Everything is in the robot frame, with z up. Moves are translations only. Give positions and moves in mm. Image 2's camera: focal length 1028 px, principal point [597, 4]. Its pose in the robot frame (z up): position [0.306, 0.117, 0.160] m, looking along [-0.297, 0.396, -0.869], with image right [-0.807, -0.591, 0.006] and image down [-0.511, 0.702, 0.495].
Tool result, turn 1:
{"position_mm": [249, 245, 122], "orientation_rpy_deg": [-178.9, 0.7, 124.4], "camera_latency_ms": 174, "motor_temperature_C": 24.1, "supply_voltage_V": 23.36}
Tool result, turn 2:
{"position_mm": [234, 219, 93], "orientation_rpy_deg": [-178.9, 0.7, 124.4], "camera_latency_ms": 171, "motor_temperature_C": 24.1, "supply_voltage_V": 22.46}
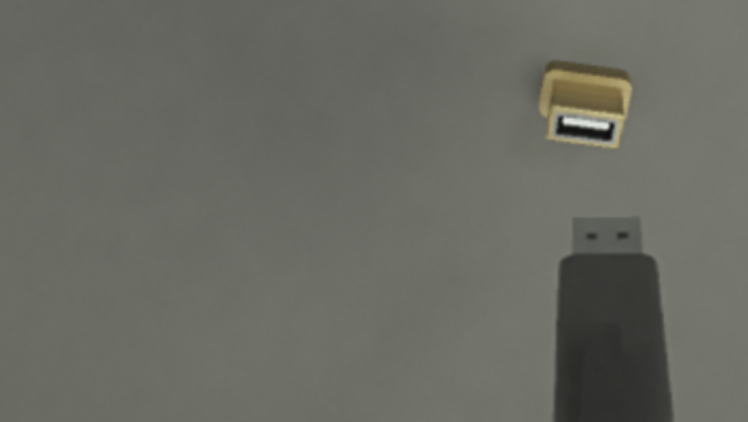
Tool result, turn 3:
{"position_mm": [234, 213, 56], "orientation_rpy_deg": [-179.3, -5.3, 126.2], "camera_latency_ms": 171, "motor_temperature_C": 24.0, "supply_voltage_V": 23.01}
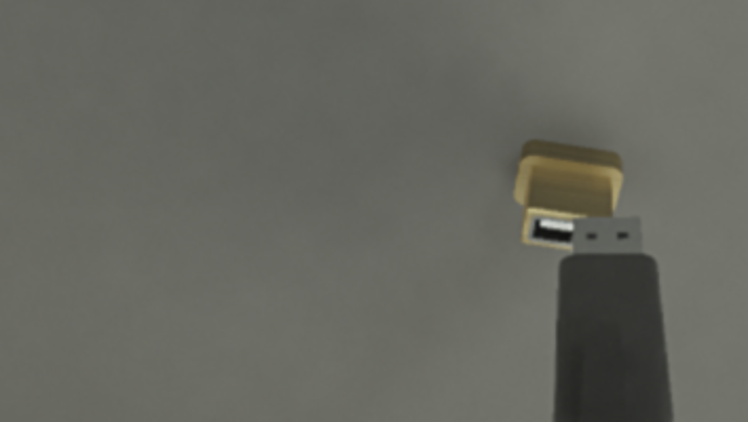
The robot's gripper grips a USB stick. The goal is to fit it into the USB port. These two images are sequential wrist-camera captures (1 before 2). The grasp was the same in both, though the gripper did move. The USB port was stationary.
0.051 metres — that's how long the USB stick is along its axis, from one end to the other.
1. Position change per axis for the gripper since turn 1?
[-15, -32, -66]
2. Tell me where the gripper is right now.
[234, 213, 56]
